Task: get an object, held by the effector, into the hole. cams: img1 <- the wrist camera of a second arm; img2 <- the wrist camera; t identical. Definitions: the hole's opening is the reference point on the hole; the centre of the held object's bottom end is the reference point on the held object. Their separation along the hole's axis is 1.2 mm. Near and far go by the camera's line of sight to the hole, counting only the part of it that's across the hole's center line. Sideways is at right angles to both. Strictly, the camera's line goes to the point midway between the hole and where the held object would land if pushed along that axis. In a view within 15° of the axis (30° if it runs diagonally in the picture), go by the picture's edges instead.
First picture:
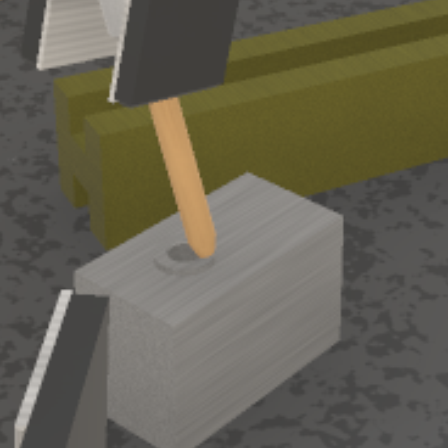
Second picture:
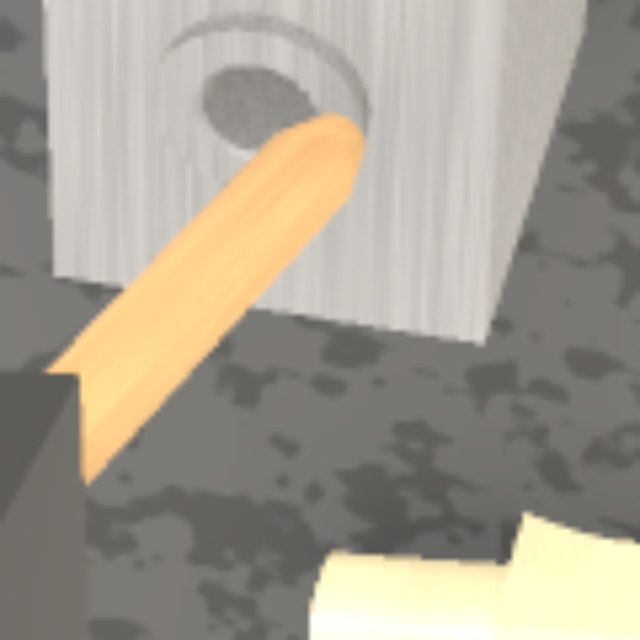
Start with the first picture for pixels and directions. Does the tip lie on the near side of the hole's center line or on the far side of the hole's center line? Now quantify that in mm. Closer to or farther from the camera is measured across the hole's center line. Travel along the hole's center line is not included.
2.8 mm to the near side

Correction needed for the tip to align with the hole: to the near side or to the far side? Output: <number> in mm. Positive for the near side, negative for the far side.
-2.8

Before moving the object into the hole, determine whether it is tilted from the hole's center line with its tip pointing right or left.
right

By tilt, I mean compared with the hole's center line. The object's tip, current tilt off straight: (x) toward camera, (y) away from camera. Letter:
x

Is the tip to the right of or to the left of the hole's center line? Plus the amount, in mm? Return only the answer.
3.5 mm right

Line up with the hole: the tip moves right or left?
left
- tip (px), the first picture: (206, 254)
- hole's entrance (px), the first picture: (184, 251)
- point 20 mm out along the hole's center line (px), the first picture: (182, 145)
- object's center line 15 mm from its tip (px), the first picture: (182, 170)
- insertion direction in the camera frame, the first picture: [-0.04, 0.89, 0.45]
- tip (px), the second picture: (340, 136)
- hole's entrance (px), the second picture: (256, 113)
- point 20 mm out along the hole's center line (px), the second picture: (132, 399)
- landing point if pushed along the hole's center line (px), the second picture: (346, 121)
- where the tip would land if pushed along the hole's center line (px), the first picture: (206, 260)
